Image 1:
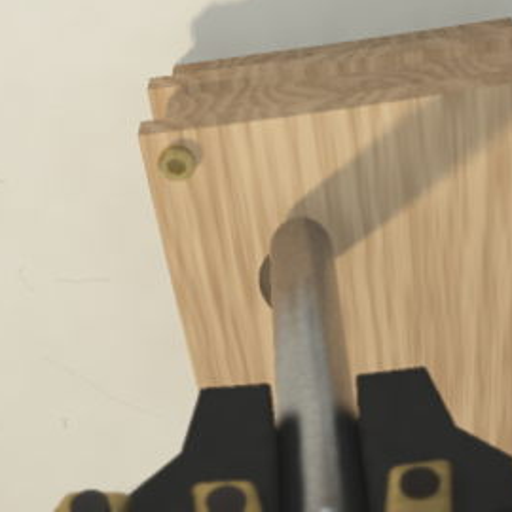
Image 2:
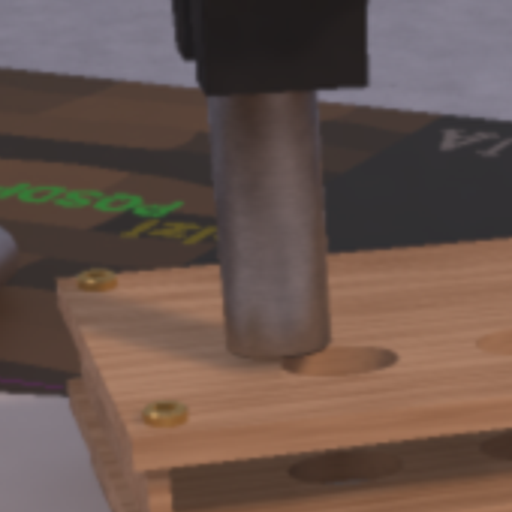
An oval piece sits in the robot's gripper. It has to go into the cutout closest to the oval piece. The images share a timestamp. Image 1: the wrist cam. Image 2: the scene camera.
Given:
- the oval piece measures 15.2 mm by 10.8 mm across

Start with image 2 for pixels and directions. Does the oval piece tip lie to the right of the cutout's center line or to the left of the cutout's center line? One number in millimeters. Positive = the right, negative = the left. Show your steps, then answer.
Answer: Tip at (279, 348), cutout at (340, 361)
Gap along the axis ≈ 2.2 mm
Pushed straight in, it lands at (280, 363)
Its miss has a component of 59.8 px to the left
Scale that way ≈ 7.02 px/mm
Offset = 59.8 / 7.02 = 8.5 mm
Answer: -8.5
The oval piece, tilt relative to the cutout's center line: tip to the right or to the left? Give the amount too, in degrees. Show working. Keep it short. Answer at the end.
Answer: Tip at (279, 348)
30 mm back along its center line: (265, 145)
If it were straight, that would be at (265, 145)
The difference has a component of 0.0 px to the left
At about 7.32 px/mm, that's 0.0 / 7.32 = 0.0 mm
Its tail end leans asin(0.0 / 30) = 0° that way
Answer: 0°
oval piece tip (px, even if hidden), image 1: (301, 251)
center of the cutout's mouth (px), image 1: (295, 281)
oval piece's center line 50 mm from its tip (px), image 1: (321, 478)
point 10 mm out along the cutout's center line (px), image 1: (298, 318)
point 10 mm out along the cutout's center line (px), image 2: (336, 295)
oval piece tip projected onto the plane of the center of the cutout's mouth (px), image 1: (300, 243)
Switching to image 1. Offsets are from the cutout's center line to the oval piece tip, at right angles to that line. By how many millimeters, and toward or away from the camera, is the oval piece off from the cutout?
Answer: 8.4 mm toward the camera.
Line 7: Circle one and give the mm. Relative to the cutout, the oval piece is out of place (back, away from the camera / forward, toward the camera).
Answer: Forward, toward the camera, 8.4 mm
